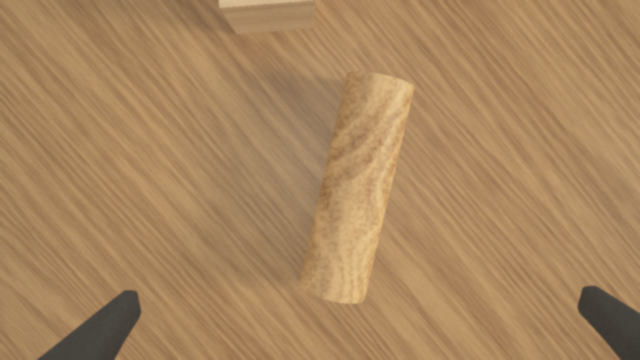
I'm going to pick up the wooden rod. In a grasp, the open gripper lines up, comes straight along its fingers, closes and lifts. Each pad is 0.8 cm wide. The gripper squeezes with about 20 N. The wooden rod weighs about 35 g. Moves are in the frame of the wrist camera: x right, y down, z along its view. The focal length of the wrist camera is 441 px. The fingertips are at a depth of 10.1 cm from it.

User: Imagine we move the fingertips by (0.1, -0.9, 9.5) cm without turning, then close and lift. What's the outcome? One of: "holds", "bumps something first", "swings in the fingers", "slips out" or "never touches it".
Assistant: holds
